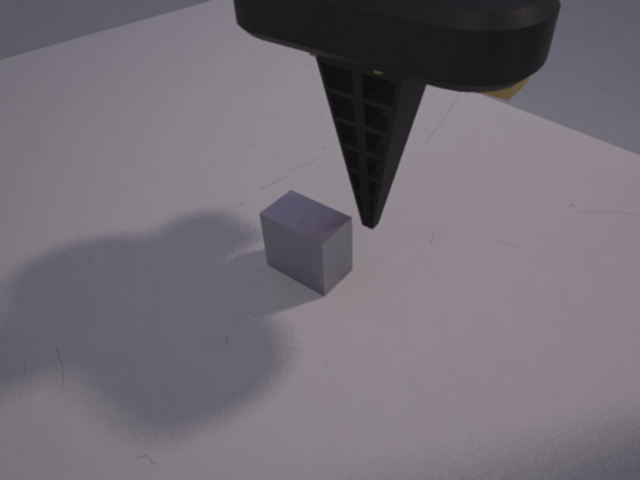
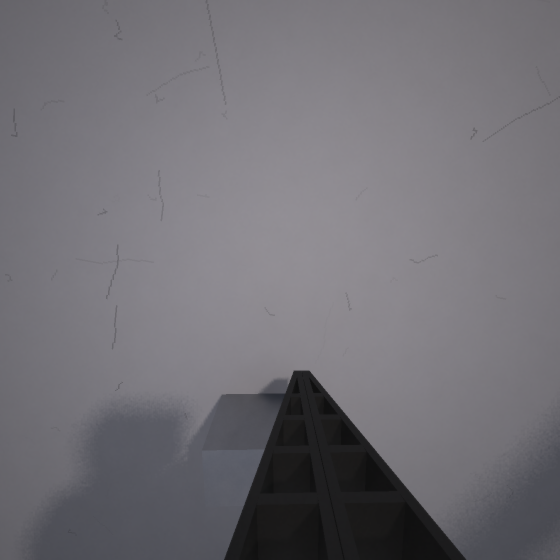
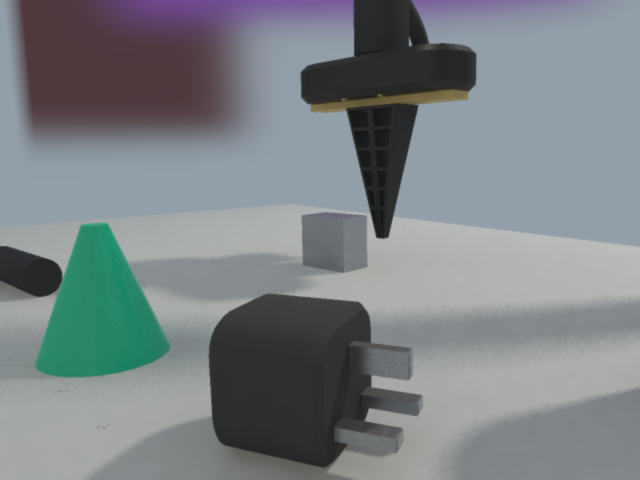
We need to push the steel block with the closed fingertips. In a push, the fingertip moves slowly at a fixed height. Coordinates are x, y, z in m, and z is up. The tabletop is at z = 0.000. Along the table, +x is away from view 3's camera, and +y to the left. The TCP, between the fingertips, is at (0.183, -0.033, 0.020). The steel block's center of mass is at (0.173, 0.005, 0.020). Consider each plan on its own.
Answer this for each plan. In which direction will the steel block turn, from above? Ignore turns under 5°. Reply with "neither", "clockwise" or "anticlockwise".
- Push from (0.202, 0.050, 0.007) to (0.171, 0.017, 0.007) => anticlockwise
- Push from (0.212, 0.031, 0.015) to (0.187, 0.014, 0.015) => neither
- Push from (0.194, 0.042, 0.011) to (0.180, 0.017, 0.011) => neither
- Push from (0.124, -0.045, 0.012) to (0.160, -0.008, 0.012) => neither
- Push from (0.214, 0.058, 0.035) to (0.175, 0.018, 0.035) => anticlockwise
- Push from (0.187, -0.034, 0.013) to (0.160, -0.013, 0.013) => clockwise
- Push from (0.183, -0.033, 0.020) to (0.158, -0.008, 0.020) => clockwise
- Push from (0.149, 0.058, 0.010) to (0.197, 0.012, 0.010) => clockwise
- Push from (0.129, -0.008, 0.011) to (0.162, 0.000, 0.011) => neither
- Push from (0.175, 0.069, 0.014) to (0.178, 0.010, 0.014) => clockwise
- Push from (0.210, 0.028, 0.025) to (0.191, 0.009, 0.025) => clockwise
